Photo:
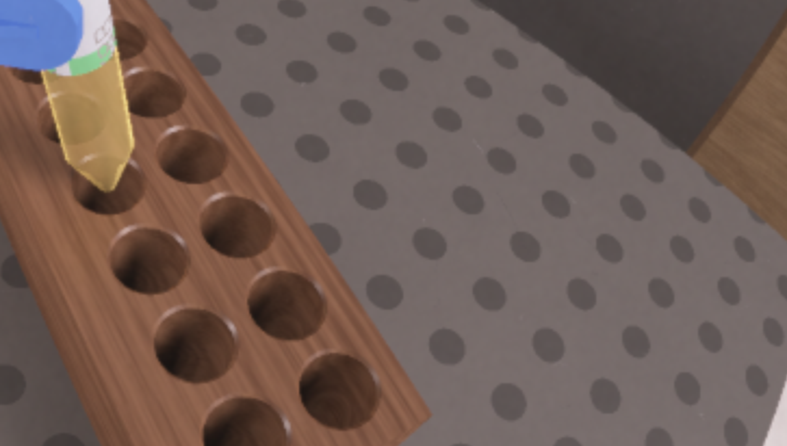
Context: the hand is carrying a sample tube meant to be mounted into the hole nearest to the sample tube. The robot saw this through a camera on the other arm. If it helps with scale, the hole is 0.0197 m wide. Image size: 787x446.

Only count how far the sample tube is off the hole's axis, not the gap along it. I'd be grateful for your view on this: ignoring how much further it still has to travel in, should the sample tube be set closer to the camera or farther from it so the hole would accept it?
farther

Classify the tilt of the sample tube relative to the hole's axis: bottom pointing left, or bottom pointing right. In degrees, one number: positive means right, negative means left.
10

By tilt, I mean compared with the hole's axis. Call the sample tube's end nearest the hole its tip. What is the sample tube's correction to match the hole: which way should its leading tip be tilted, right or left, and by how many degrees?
Left, 10 degrees
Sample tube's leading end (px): (107, 184)
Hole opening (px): (107, 182)
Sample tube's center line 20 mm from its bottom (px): (96, 135)
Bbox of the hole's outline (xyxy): [70, 154, 143, 212]
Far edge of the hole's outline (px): (108, 154)
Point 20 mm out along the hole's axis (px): (109, 135)
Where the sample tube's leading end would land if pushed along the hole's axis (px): (107, 188)
